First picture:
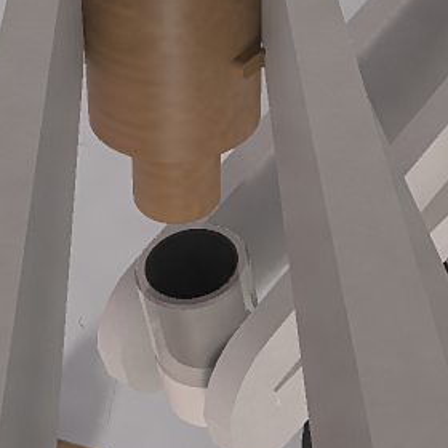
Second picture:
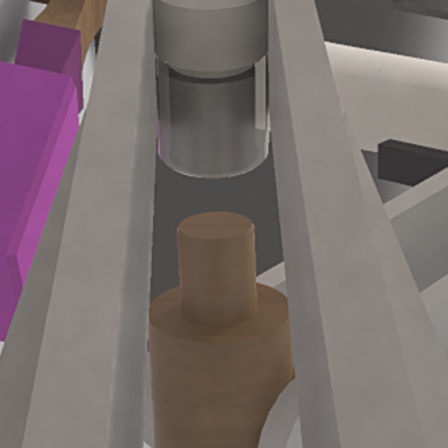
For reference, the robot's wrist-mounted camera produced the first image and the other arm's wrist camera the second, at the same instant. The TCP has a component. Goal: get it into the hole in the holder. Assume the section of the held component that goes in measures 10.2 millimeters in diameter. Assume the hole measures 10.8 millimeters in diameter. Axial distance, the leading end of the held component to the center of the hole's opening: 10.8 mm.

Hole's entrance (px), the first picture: [191, 262]
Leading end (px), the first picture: [177, 198]
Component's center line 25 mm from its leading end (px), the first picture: [172, 10]
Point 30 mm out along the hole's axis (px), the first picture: [148, 70]
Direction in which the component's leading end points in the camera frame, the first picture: [0.01, 0.88, 0.48]
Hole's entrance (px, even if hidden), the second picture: [213, 152]
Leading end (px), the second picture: [215, 225]
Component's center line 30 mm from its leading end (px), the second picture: [224, 431]
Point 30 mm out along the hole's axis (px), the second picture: [217, 344]
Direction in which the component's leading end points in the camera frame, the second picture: [-0.04, -0.97, -0.22]
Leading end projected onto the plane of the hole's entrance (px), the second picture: [214, 152]
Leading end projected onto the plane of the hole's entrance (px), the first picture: [191, 263]
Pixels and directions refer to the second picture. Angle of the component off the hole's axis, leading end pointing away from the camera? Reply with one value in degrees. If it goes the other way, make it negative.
11
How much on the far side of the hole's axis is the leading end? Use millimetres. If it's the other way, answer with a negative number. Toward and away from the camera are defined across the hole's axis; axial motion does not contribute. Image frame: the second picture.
0.0
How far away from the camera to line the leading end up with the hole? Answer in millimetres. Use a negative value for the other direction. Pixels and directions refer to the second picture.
0.0
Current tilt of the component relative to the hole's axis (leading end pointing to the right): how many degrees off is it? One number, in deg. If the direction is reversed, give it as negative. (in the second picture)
-1
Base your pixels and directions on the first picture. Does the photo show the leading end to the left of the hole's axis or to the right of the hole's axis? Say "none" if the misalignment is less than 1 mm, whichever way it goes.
none
